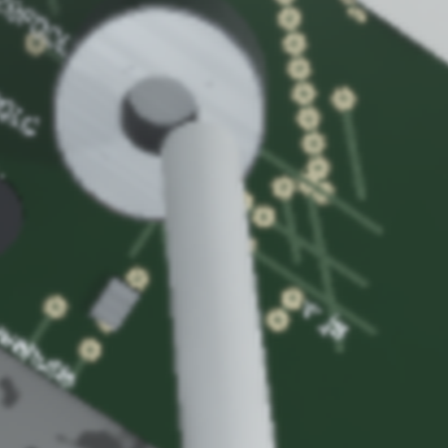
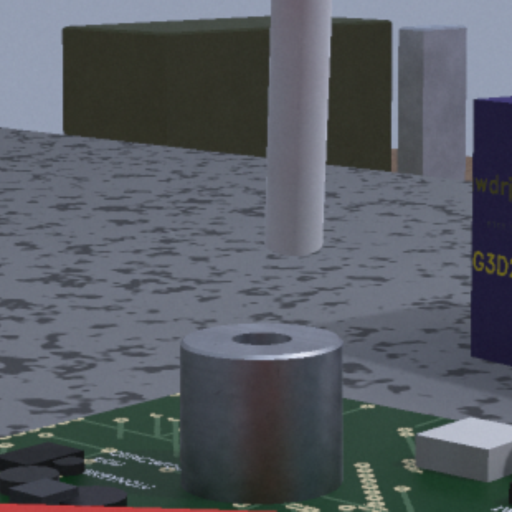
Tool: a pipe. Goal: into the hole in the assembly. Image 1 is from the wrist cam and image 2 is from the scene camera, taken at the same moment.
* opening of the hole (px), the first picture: (158, 115)
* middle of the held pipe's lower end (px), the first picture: (199, 156)
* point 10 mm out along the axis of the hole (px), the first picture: (154, 136)
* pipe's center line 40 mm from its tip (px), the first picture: (224, 412)
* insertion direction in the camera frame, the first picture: [0.01, -0.35, 0.93]
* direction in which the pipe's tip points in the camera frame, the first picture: [-0.05, -0.61, 0.79]
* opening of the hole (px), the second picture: (261, 338)
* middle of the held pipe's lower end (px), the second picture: (293, 242)
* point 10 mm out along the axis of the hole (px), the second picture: (261, 251)
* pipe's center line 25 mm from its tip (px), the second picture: (300, 32)
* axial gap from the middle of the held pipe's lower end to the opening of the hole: 11.3 mm
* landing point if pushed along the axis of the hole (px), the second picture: (293, 342)
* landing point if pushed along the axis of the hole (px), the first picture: (203, 132)

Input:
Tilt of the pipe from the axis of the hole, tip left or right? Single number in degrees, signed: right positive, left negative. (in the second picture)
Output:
-1

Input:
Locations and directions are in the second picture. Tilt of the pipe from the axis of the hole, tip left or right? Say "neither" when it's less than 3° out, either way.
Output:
neither

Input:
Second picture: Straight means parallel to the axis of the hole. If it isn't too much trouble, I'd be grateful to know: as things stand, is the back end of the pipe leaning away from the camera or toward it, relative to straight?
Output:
Toward

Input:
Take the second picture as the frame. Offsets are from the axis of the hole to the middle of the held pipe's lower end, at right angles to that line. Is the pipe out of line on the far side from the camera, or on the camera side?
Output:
On the camera side, 1.9 mm.

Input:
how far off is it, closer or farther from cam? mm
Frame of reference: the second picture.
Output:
closer, 1.9 mm

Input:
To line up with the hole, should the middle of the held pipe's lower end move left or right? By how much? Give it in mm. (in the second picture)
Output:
left, 3.5 mm

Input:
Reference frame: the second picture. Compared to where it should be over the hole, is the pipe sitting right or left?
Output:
right

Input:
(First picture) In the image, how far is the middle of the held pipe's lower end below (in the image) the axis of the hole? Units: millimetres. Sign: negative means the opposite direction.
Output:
+1.4

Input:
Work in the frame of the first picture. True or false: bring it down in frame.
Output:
False
